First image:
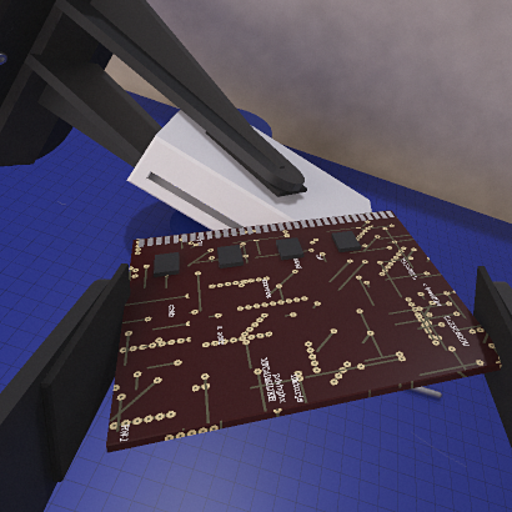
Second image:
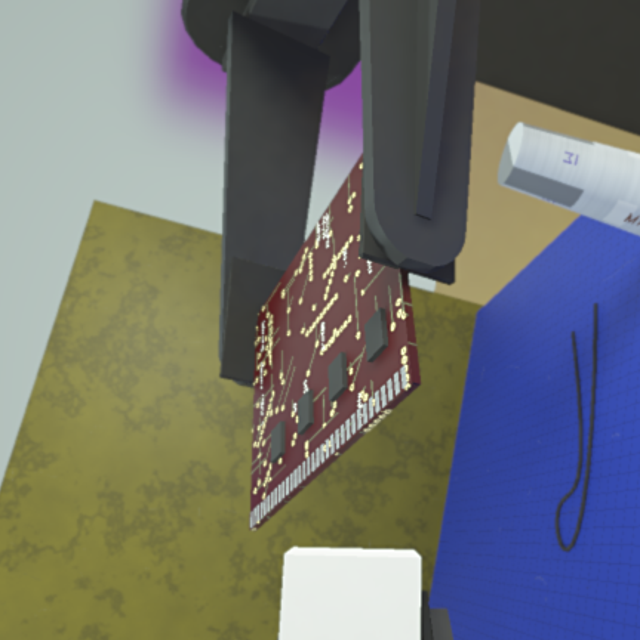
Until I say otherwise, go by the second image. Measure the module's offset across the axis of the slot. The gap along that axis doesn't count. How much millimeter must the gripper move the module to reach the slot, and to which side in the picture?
14 mm to the right

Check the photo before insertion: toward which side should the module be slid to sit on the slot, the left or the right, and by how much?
The right, 14 mm

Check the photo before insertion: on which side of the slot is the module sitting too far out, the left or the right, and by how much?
The left, 14 mm

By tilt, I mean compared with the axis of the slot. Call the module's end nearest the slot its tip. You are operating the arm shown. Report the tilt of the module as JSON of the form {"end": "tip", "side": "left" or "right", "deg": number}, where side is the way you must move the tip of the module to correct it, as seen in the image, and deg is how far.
{"end": "tip", "side": "left", "deg": 4.9}

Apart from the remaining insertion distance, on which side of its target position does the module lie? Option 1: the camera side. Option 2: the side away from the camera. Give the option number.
2

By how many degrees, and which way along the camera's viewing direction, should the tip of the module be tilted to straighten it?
14.0° away from the camera

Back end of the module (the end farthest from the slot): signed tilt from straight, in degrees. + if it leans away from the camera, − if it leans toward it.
14.0°

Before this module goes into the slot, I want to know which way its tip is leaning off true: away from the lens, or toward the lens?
Toward the lens
